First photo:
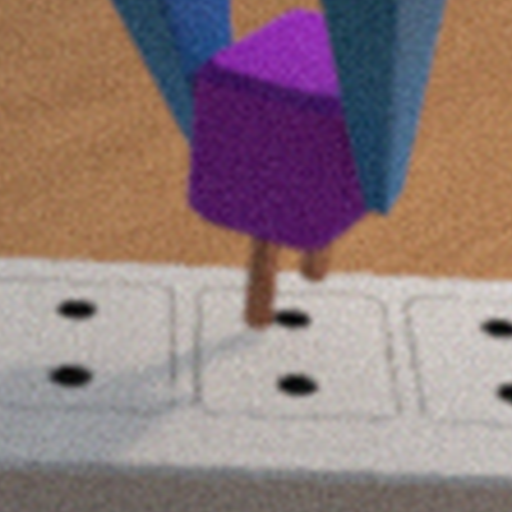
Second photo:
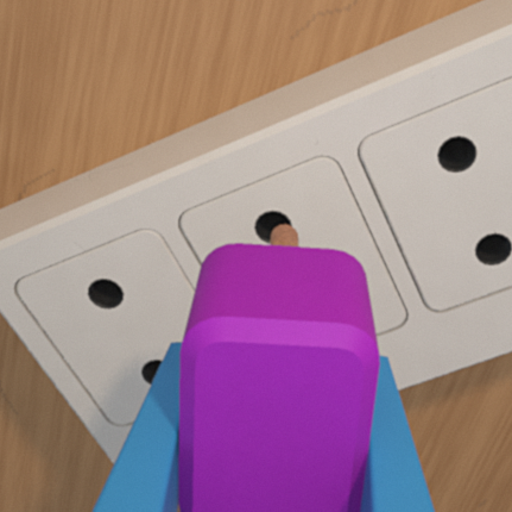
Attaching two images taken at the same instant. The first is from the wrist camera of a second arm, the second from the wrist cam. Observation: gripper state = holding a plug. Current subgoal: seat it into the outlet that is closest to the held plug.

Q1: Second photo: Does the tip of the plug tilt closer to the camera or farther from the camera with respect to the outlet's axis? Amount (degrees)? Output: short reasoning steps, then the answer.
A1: If it were straight, the plug would be seen about 32° from end-on
It's seen about 29° from end-on
Its back end leans 32 - 29 = 3° closer to the camera, so its tip points farther from the camera
Answer: Farther, 3°

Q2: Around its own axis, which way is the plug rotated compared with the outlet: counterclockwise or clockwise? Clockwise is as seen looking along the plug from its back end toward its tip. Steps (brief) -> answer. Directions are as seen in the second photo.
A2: Across its tip, its midline runs from [268, 287] to [293, 289]
Matched to the outlet, that would run from [269, 293] to [292, 283]
So it's rolled about 28° clockwise
Answer: Clockwise

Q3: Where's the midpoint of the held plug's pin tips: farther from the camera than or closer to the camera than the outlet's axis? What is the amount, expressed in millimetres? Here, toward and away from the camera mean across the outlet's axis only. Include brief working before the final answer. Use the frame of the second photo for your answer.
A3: The second photo: tip at [281, 288], outlet at [296, 272]
The first photo: tip at [285, 301], outlet at [294, 351]
Let g be the gap along the axis, d the offset away from the second photo's camera, and s the offset to the right in the second photo
s ≈ -2.5 mm
In the second photo it looks 2.7 mm out along the axis: 0.51 g + 0.86 d + 0.02 s = 2.7
In the first photo it looks 7.3 mm out along the axis: 0.86 g - 0.48 d - 0.19 s = 7.3
Solving: g = 7.3 mm, d = -1.1 mm
Answer: Closer, 1.1 mm

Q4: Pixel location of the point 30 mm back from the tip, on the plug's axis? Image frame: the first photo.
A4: [306, 111]

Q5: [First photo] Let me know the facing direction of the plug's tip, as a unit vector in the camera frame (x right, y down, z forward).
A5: [-0.14, 0.84, 0.52]

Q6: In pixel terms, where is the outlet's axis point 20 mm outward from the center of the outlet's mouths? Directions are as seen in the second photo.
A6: [294, 340]

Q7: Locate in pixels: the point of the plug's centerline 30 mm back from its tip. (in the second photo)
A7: [276, 401]

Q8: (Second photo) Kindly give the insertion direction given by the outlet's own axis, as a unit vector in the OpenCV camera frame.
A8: [0.00, -0.46, 0.89]

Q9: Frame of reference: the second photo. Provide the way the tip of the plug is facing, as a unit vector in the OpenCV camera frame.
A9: [-0.01, -0.41, 0.91]

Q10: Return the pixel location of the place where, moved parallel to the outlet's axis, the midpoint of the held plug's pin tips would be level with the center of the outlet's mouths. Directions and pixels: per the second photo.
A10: [282, 265]

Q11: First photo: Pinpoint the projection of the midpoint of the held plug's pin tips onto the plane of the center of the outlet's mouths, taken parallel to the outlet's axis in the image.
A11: [282, 343]

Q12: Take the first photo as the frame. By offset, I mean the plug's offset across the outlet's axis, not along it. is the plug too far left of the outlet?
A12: yes
